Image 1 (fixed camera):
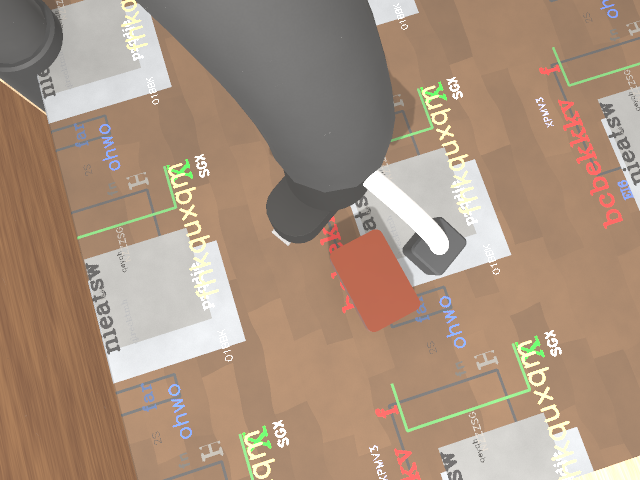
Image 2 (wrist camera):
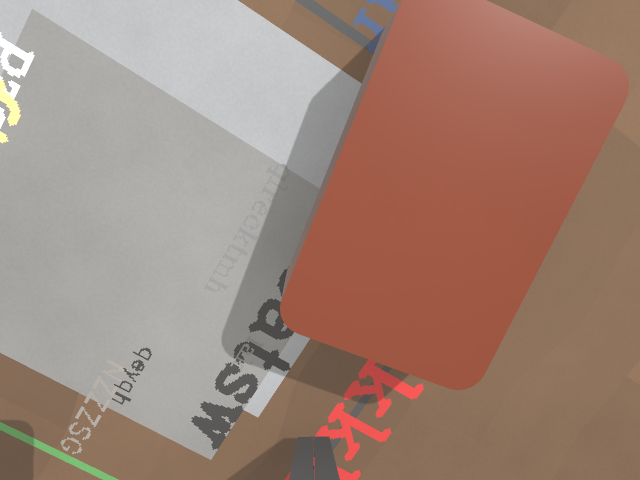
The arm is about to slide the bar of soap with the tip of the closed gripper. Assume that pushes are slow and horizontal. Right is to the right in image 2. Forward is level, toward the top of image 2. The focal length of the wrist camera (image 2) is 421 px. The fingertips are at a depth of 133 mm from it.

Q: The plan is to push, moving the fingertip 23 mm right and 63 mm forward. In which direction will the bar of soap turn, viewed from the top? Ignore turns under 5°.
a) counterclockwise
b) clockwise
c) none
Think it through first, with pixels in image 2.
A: The push goes from (313, 459) to (394, 265).
In image 2, it goes mostly up.
The center of mass is at (431, 198). Projected to the push's height, it's at (423, 196).
The push's line passes through the center of mass.
Pushing up, through the center of mass, slides it with almost no turn.
Answer: c
